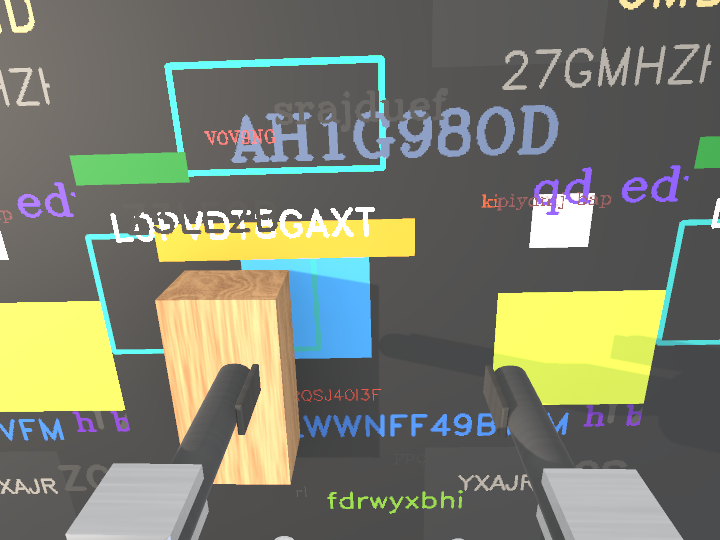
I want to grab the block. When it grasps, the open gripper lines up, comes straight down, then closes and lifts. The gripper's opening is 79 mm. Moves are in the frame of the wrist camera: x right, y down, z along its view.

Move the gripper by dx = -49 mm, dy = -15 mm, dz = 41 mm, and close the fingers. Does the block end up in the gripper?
Yes.
